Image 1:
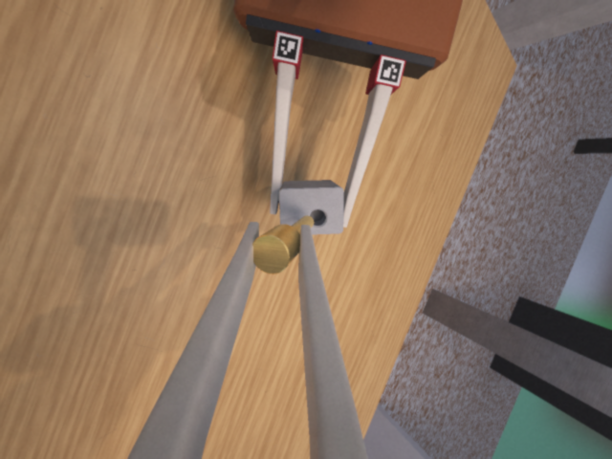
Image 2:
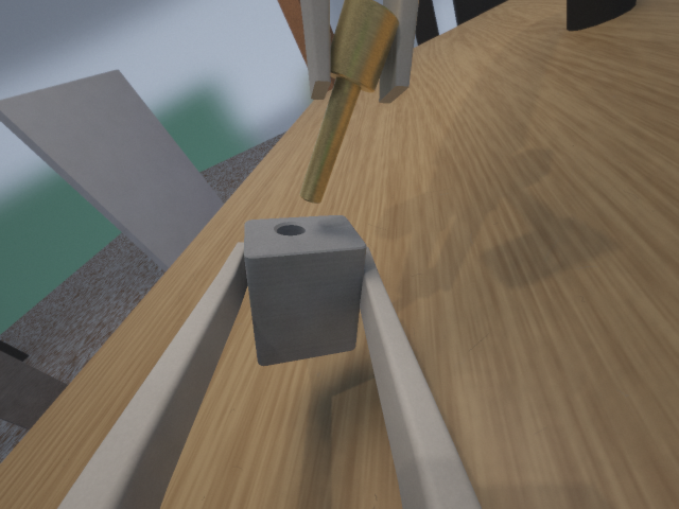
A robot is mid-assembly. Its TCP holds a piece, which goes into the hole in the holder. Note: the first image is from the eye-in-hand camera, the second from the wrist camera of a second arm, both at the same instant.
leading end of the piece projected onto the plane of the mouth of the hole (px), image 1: (306, 217)
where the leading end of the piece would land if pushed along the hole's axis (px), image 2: (310, 227)
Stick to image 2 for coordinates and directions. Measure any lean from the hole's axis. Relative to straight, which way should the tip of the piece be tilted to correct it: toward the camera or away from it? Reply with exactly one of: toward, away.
away
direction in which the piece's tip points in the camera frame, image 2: [-0.35, 0.85, 0.40]
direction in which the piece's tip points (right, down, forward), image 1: [0.27, -0.25, 0.93]
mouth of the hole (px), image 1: (317, 218)
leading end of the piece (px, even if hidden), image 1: (307, 222)
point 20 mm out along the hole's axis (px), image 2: (289, 178)
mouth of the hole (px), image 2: (291, 228)
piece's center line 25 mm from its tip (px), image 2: (331, 133)
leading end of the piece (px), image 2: (310, 199)
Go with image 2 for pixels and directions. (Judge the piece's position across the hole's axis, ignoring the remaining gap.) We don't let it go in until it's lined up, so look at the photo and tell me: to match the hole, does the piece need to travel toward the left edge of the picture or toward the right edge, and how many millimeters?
Toward the left edge, 7.7 mm
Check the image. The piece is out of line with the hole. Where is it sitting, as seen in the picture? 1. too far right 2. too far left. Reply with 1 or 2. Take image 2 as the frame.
1
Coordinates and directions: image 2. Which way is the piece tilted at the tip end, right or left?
Left
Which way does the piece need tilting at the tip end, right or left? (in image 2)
Right
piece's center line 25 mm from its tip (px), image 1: (295, 232)
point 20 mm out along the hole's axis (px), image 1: (320, 225)
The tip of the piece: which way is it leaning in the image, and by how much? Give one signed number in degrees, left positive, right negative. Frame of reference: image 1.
-18°
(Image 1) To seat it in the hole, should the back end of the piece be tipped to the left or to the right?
right
